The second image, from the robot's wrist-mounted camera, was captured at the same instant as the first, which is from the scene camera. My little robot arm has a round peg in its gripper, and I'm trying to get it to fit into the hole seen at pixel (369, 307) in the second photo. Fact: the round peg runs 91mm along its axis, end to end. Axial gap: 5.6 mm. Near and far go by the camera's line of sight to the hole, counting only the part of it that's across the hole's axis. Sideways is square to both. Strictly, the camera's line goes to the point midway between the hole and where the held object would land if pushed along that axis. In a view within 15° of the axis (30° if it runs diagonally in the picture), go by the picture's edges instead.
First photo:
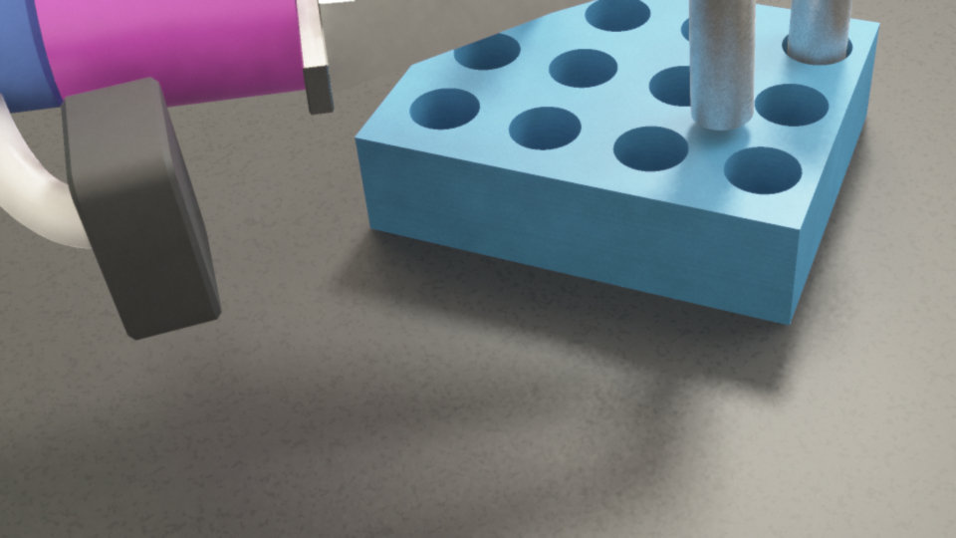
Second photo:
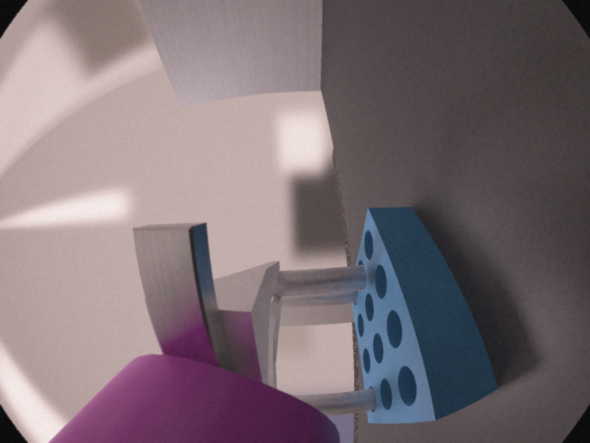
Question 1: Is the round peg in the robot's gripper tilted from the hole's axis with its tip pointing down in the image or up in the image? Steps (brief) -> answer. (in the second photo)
Tip at (362, 277)
50 mm back along its center line: (296, 282)
If it were straight, that would be at (296, 281)
The difference has a component of 1.8 px down in the image
At about 1.35 px/mm, that's 1.8 / 1.35 = 1.3 mm
Its back end leans asin(1.3 / 50) = 1° that way, so its tip points up in the image
Answer: Up
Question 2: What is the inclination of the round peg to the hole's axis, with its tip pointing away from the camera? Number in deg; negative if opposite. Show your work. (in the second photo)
If it were straight, the round peg would be seen about 74° from end-on
It's seen about 72° from end-on
Its back end leans 74 - 72 = 2° toward the camera, so its tip points away from the camera
Answer: 2
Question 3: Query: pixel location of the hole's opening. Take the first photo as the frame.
(684, 85)
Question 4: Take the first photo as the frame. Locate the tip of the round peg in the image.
(722, 111)
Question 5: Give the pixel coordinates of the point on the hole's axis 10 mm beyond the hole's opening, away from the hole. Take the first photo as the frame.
(685, 59)
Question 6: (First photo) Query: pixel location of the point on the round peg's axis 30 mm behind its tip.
(722, 27)
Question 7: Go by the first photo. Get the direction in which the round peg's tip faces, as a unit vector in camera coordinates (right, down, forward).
[0.12, 0.74, 0.67]
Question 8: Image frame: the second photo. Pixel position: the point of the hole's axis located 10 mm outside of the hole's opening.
(356, 308)
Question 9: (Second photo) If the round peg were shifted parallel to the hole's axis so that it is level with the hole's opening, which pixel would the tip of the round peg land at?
(369, 276)
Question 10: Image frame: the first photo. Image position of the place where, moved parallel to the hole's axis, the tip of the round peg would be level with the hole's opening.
(721, 126)
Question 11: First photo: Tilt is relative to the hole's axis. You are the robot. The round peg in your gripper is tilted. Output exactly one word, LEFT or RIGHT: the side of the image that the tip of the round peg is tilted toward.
RIGHT
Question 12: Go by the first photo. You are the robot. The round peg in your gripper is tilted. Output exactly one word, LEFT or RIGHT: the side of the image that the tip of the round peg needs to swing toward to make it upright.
LEFT
